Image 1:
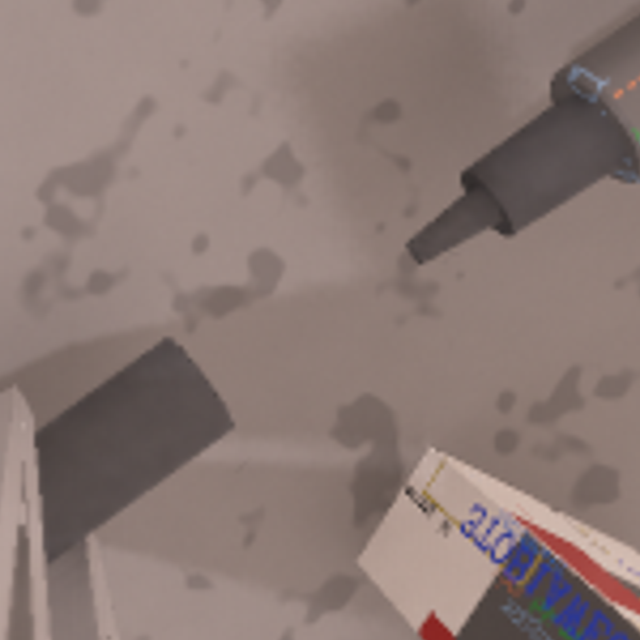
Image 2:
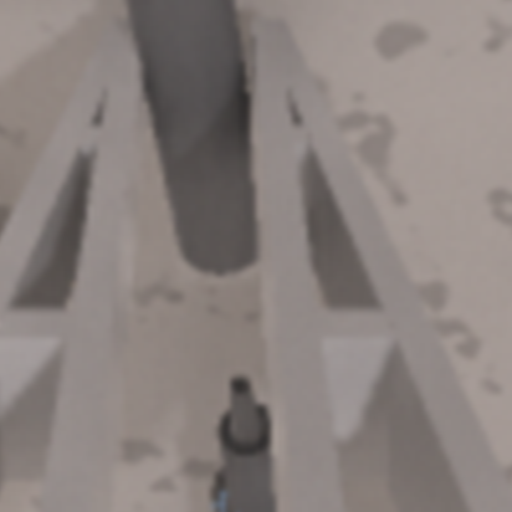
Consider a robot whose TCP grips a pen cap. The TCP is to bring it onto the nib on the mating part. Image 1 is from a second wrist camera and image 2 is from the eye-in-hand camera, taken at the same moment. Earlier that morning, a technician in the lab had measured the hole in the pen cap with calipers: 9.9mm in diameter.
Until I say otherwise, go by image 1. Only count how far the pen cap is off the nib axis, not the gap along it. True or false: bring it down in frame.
True
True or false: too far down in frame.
False
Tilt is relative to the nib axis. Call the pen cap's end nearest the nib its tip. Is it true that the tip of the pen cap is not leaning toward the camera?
Yes
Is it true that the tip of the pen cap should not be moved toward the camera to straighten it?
No
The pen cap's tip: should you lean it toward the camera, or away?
toward
